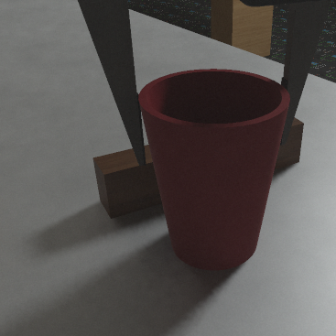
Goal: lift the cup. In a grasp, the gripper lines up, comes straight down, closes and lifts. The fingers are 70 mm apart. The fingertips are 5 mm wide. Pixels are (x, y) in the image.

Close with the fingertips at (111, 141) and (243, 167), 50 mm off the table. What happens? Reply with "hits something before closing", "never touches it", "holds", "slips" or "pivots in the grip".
holds
